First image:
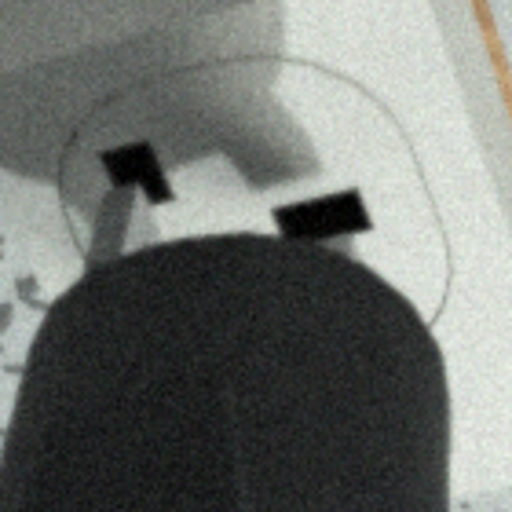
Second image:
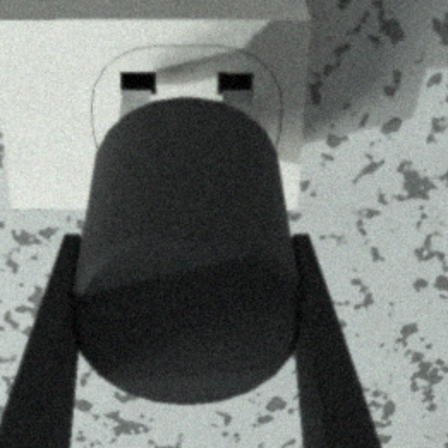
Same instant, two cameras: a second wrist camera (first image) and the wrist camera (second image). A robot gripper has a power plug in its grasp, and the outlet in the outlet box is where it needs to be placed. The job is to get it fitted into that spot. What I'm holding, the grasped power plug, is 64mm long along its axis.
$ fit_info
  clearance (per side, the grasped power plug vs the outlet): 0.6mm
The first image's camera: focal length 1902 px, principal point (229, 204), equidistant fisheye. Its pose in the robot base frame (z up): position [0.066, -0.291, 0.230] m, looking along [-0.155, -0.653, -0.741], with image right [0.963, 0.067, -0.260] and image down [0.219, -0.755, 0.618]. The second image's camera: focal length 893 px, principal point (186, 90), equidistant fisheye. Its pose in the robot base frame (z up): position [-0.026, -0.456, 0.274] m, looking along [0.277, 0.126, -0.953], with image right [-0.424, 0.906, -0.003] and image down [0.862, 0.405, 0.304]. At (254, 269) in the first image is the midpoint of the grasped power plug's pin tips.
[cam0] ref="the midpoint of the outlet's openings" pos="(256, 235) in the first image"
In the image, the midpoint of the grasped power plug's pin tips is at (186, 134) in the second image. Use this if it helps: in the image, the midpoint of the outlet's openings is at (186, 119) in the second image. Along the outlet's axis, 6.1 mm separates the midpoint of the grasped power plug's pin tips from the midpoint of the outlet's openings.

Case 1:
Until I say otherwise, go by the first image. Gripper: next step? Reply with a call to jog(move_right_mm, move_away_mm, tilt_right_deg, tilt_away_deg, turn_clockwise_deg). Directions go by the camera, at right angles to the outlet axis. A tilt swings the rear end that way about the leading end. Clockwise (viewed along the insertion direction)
jog(-0.3, 0.1, 1, 0, 0)
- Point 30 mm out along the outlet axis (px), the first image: (232, 423)
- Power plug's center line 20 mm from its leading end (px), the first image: (237, 395)
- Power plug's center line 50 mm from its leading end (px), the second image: (186, 276)
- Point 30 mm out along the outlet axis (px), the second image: (186, 194)
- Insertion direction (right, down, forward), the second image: [0.00, -0.48, 0.88]
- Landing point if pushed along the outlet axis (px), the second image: (186, 120)
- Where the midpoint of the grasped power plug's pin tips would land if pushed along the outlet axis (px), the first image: (258, 235)
